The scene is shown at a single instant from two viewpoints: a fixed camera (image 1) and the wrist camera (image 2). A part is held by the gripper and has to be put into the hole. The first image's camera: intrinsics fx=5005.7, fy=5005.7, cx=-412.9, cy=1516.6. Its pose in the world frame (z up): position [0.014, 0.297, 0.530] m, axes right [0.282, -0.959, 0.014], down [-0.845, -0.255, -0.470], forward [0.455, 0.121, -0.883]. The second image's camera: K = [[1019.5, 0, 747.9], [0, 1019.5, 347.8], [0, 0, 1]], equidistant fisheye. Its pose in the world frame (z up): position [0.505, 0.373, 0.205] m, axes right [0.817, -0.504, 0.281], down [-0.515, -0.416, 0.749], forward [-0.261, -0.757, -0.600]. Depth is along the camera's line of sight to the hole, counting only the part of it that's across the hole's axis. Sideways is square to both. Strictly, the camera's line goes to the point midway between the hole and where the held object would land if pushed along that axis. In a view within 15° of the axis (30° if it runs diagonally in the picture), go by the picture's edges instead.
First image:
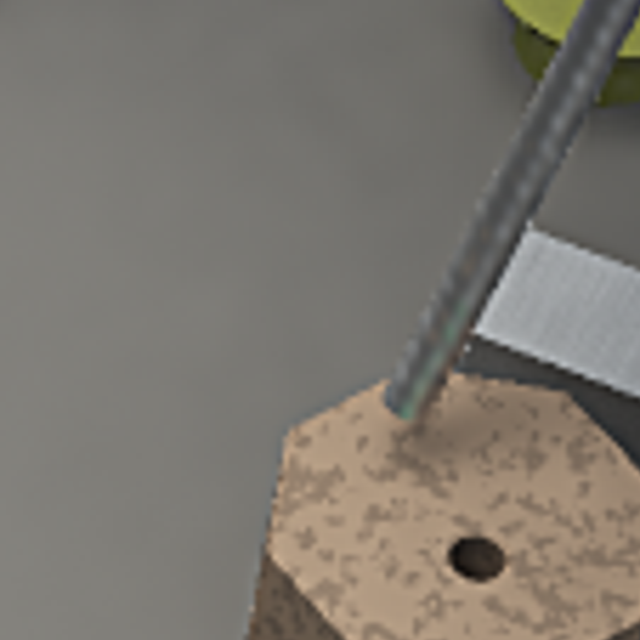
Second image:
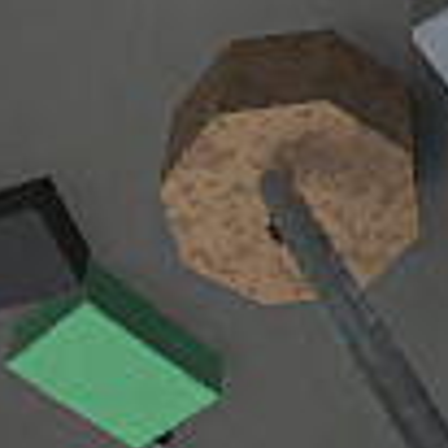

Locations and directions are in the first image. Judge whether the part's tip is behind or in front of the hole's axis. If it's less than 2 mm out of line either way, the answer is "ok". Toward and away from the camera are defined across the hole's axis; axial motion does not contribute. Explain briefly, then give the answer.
The first image: tip at [405, 405], hole at [478, 555]
The second image: tip at [274, 184], hole at [286, 231]
Let g be the gap along the axis, d the offset away from the first image's camera, and s the offset to the right in the first image
s ≈ -12.5 mm
In the first image it looks 14.7 mm out along the axis: 0.65 g + 0.76 d + 0.01 s = 14.7
In the second image it looks -7.5 mm out along the axis: 0.67 g - 0.59 d + 0.44 s = -7.5
Solving: g = 8.1 mm, d = 12.6 mm
Answer: behind
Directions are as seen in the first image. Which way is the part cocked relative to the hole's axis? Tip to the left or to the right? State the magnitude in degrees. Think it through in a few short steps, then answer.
Tip at [405, 405]
50 mm back along its center line: [592, 43]
If it were straight, that would be at [478, 98]
The difference has a component of 97.3 px to the right
At about 9.22 px/mm, that's 97.3 / 9.22 = 10.6 mm
Its back end leans asin(10.6 / 50) = 12° that way, so its tip points to the left
Answer: left, 12°
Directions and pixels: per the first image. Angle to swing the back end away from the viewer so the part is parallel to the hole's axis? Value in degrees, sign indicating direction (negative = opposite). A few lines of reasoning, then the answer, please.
Tip at [405, 405]
50 mm back along its center line: [592, 43]
If it were straight, that would be at [478, 98]
The difference has a component of 101.8 px away from the viewer
At about 6.77 px/mm, that's 101.8 / 6.77 = 15.0 mm
Its back end leans asin(15.0 / 50) = 17° that way, so its tip points toward the viewer
Answer: -17
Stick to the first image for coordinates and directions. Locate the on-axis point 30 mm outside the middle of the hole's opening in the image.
[524, 383]
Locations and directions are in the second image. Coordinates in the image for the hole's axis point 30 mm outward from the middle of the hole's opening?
[282, 360]
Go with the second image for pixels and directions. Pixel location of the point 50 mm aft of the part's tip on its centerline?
[397, 388]
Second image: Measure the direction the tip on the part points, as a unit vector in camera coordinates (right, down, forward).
[-0.61, -0.63, 0.48]
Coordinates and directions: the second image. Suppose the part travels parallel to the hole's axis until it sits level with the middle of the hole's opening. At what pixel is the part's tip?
[276, 152]
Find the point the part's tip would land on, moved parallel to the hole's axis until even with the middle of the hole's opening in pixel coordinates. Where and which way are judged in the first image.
[394, 451]
